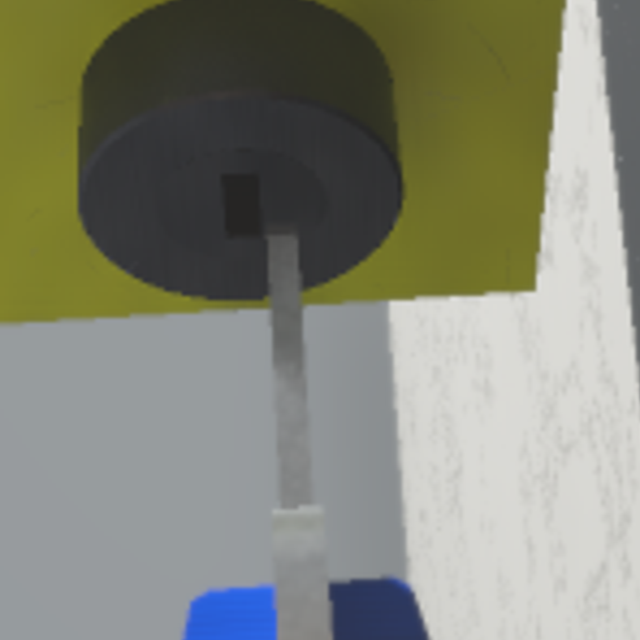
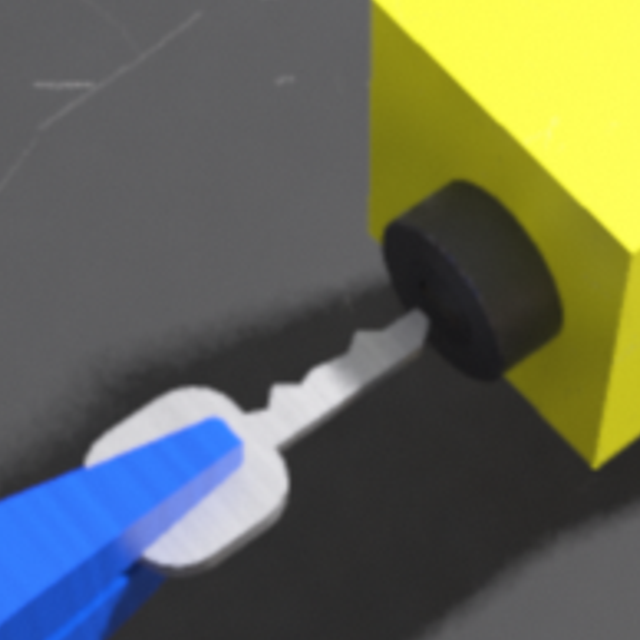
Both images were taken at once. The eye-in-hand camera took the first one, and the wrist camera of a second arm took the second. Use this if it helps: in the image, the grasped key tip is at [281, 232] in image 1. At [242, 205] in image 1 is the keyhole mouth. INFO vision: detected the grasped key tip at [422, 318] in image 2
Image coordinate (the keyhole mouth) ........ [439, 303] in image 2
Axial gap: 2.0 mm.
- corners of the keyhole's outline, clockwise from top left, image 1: [220, 174], [258, 172], [262, 236], [226, 238]
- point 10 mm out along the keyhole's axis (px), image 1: [246, 313]
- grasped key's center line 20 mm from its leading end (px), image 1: [294, 460]
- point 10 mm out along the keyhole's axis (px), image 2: [379, 344]
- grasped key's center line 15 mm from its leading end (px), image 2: [331, 381]
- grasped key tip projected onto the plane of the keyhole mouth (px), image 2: [434, 310]
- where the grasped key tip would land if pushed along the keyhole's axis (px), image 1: [280, 211]

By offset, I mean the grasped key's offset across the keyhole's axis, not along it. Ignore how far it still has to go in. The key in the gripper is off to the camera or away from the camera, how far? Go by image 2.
Away from the camera, 3.0 mm.

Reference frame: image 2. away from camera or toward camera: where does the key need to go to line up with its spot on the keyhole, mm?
toward camera, 3.0 mm
